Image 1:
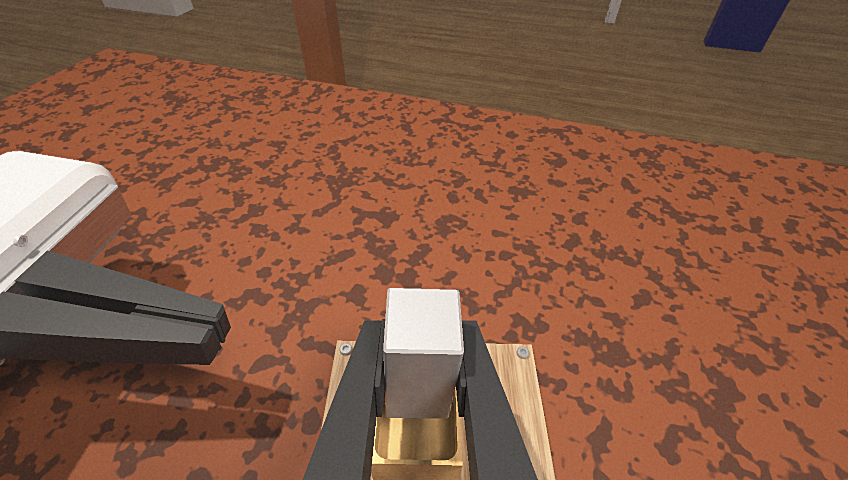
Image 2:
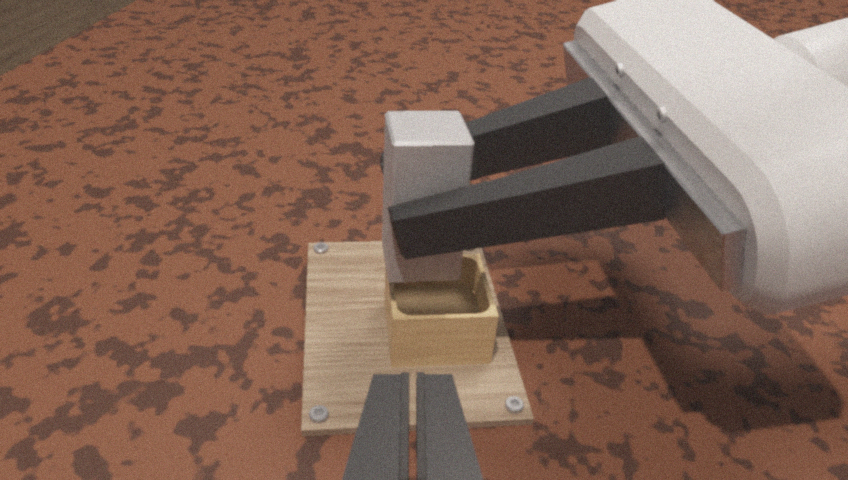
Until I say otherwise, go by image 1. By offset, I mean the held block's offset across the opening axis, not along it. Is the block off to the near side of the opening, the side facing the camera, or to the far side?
far
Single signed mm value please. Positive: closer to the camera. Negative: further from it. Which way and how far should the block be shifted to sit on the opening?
8
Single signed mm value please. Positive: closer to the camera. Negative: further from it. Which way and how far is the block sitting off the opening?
-8
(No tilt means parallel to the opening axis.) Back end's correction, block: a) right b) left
b
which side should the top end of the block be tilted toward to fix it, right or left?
left
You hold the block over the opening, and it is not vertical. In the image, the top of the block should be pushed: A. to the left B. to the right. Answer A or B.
A
